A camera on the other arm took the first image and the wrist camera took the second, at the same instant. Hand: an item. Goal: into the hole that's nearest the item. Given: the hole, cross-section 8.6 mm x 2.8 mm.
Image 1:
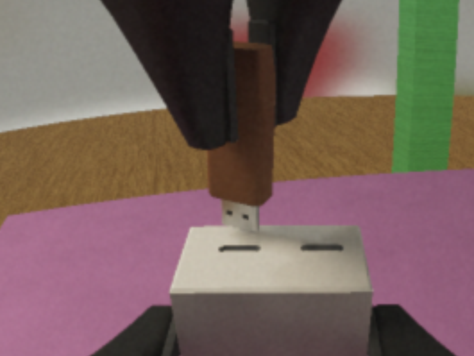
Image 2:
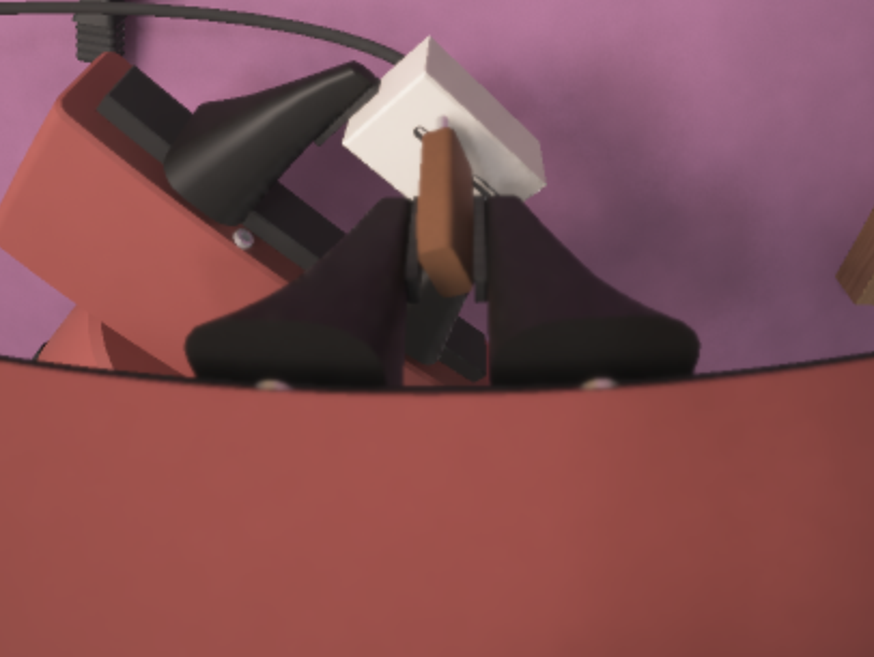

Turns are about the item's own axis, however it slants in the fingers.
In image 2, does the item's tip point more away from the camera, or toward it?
Away

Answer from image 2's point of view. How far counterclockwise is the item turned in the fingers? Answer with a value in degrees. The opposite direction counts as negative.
18
